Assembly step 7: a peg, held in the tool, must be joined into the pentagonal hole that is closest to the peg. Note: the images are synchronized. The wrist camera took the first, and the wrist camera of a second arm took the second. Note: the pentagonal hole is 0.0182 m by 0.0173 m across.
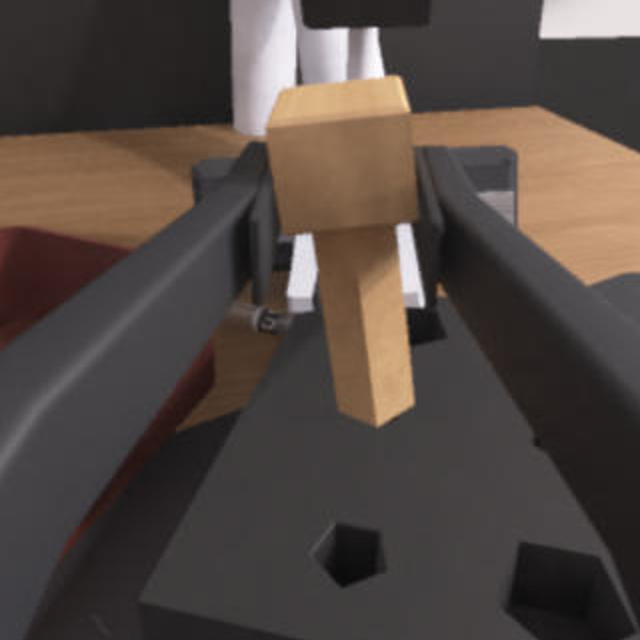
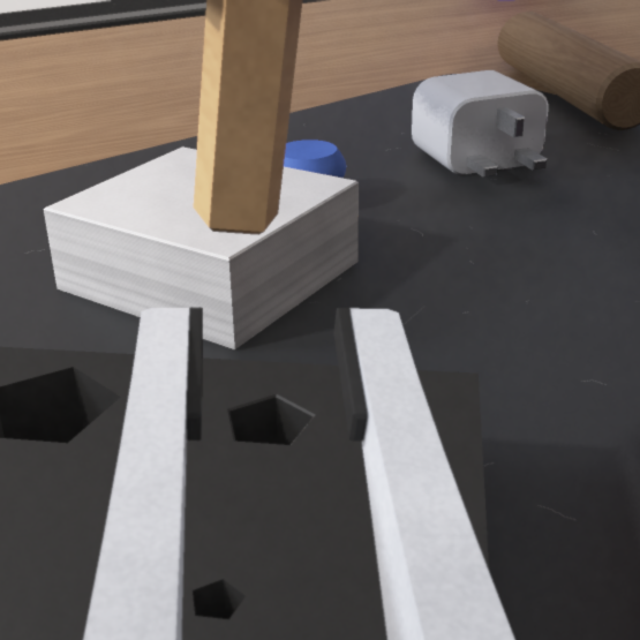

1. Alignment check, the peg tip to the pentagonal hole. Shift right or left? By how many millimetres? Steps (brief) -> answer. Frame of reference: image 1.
Tip at (376,403), pentagonal hole at (350,552)
Gap along the axis ≈ 45.2 mm
Pushed straight in, it lands at (368,554)
Its miss has a component of 18.5 px right
Scale that way ≈ 4.13 px/mm
Offset = 18.5 / 4.13 = 4.5 mm
=> left, 4.5 mm
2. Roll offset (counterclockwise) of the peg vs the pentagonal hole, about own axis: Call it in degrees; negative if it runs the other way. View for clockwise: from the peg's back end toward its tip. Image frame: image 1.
+12
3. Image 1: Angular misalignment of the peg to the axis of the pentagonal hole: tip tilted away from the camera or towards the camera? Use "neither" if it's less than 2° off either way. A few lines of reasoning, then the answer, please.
If it were straight, the peg would be seen about 51° from end-on
It's seen about 50° from end-on
Its back end leans 51 - 50 = 1° towards the camera, so its tip points away from the camera
=> neither
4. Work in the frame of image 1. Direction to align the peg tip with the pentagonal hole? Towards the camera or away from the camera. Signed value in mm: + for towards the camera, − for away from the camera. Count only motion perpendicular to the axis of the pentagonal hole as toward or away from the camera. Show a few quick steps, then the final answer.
Image 1: tip at (376,403), pentagonal hole at (350,552)
Image 2: tip at (235,221), pentagonal hole at (268,420)
Let g be the gap along the axis, d the offset away from image 1's camera, and s the offset to the right in image 1
s ≈ 4.5 mm
In image 1 it looks 28.7 mm out along the axis: 0.64 g + 0.77 d - 0.01 s = 28.7
In image 2 it looks 37.3 mm out along the axis: 0.82 g - 0.57 d + 0.01 s = 37.3
Solving: g = 45.2 mm, d = -0.3 mm
=> -0.3
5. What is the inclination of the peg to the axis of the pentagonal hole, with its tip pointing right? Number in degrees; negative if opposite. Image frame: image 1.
+8
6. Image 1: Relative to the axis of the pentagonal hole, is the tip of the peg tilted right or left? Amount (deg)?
right, 8°
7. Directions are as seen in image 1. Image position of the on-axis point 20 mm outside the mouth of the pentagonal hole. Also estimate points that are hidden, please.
(352,489)
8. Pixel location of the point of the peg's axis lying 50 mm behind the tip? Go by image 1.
(349,192)
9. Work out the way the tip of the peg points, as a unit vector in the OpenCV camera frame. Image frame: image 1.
[0.11, 0.92, 0.38]
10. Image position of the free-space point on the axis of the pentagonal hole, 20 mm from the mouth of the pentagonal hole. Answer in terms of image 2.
(264,338)
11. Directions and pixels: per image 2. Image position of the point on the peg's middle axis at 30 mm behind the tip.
(250,58)
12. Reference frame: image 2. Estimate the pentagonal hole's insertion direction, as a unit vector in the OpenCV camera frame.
[0.06, 0.86, 0.50]
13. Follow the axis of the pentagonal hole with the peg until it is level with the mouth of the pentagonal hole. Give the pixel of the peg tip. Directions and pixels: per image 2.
(247,419)
